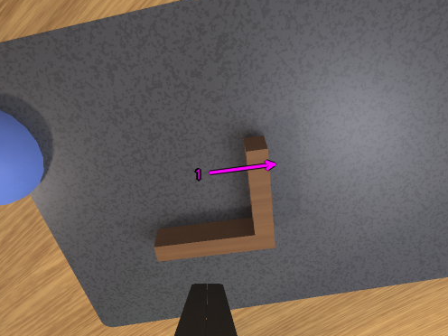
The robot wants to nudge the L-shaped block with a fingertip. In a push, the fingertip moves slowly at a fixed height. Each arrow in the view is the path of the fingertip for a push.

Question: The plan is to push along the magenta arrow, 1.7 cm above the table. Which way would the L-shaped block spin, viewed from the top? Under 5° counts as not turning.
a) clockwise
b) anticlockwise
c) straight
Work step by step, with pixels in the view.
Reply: The push goes from (210, 172) to (274, 164).
In the view, it goes mostly right.
The center of mass is at (232, 217). Projected to the push's height, it's at (233, 221).
The push's line passes above the center of mass.
Pushing right, above the center of mass, turns it clockwise.
Answer: a
